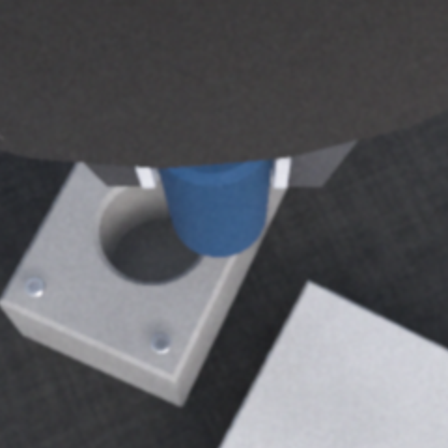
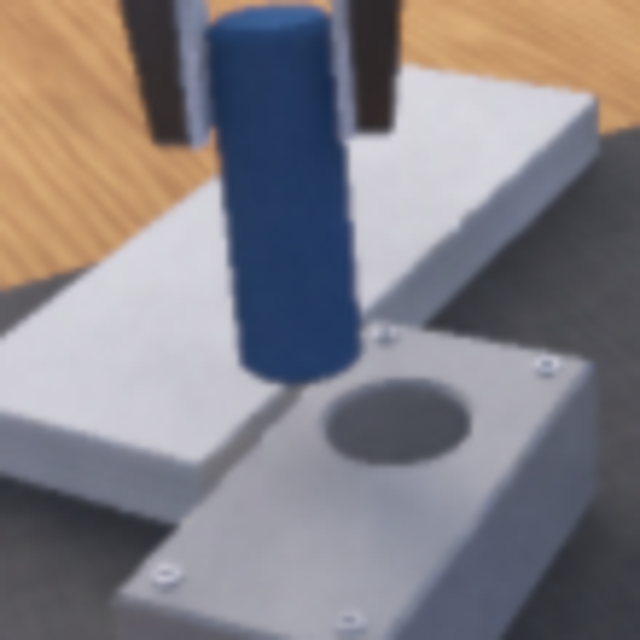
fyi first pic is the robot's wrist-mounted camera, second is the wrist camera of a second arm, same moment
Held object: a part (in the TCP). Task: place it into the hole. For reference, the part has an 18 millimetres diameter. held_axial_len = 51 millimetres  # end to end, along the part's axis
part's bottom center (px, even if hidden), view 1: (219, 212)
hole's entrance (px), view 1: (152, 228)
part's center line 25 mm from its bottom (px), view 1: (216, 174)
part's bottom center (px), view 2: (301, 364)
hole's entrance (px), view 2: (398, 420)
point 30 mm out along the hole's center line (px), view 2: (383, 236)
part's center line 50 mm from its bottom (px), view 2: (270, 23)
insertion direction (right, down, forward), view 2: [0.11, 0.81, 0.57]
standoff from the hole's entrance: 10 mm
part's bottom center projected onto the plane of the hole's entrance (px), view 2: (307, 422)
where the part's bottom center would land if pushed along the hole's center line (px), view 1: (220, 231)
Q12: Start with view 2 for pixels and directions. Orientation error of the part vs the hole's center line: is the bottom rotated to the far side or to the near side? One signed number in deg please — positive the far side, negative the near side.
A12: -7.5
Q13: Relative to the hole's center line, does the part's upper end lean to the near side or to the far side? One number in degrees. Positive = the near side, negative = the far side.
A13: -7.5
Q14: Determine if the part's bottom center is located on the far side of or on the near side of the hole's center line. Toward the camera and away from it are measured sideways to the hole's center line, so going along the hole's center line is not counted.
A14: far side
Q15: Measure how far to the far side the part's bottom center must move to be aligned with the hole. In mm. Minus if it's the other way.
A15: -2
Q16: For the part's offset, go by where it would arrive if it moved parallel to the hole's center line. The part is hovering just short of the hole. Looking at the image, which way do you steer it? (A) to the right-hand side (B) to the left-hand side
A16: A
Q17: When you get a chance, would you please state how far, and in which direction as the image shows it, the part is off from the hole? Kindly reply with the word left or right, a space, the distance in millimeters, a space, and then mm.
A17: left 13 mm
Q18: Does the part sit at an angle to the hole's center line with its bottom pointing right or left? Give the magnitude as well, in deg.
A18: left, 0.8°
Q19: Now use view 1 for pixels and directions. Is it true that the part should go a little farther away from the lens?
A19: Yes
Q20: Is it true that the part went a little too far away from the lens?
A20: No
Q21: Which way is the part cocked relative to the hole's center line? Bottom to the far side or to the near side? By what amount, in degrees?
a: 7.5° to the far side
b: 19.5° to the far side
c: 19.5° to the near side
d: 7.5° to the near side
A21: a
